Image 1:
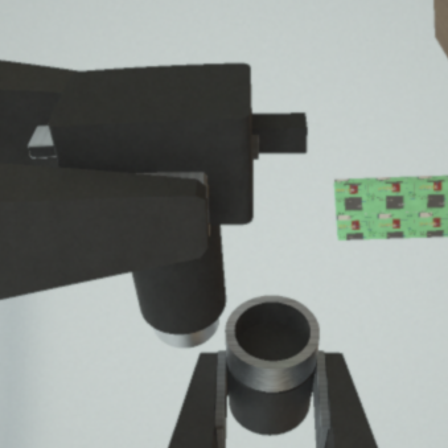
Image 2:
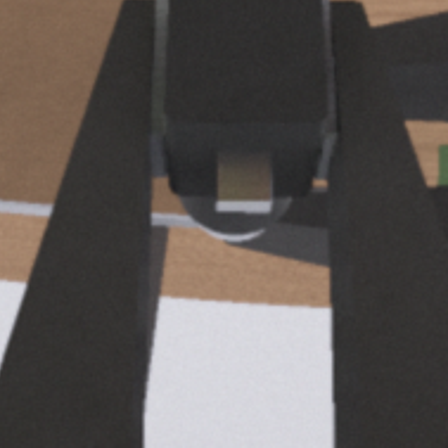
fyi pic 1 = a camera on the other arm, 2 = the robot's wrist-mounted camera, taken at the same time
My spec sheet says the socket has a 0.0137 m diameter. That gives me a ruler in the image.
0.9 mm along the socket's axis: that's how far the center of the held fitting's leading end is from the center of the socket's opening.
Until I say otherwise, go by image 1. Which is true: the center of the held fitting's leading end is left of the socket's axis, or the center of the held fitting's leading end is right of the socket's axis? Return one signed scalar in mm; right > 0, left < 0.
-15.3

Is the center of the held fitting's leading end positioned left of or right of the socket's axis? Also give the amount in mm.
15.3 mm left

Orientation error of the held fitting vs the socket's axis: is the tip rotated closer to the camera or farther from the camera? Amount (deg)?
0°

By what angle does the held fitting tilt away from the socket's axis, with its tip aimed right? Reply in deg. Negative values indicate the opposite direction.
1

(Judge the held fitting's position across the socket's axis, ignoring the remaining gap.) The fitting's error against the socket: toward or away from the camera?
Away

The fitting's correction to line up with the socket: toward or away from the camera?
Toward

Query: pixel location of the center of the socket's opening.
(272, 330)

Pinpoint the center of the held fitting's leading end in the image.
(186, 323)

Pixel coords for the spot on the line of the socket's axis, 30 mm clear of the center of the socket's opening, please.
(277, 198)

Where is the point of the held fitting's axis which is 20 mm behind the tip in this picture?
(173, 240)

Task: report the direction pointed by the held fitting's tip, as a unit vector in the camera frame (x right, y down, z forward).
[0.02, 0.70, 0.71]

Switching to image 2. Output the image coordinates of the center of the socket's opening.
(239, 104)

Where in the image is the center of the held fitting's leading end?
(233, 200)

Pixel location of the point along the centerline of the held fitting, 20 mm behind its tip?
(238, 132)

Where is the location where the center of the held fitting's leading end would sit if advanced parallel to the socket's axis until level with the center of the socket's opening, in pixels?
(233, 203)

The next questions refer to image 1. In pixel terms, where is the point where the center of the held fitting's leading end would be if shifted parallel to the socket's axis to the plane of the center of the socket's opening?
(186, 326)

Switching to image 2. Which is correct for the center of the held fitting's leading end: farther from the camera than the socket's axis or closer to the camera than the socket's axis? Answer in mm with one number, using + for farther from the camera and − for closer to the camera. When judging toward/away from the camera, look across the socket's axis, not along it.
-15.4

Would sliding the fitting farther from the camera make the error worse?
No
